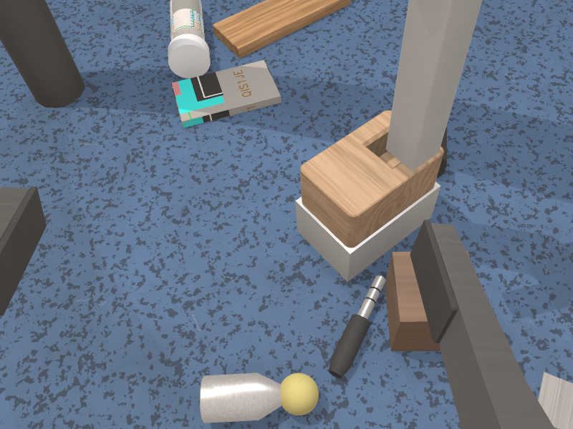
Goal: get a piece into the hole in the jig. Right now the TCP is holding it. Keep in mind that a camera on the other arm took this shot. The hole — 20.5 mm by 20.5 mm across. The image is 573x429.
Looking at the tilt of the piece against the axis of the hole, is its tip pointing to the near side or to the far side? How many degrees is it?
1° to the far side

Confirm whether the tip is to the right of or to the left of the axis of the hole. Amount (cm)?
1.05 cm right

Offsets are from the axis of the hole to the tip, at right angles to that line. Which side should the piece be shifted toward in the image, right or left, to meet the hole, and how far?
Left, 10.5 mm

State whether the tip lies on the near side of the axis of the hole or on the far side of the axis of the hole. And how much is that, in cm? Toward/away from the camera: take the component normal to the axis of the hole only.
1.11 cm to the near side

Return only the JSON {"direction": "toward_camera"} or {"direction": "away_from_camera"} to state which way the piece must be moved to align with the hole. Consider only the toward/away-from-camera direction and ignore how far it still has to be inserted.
{"direction": "away_from_camera"}
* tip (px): [412, 150]
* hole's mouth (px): [392, 145]
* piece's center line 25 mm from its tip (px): [419, 115]
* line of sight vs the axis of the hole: 43°
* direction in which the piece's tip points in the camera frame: [0.06, 0.56, 0.83]
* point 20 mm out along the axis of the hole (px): [397, 119]
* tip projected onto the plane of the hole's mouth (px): [409, 163]
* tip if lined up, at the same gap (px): [395, 131]
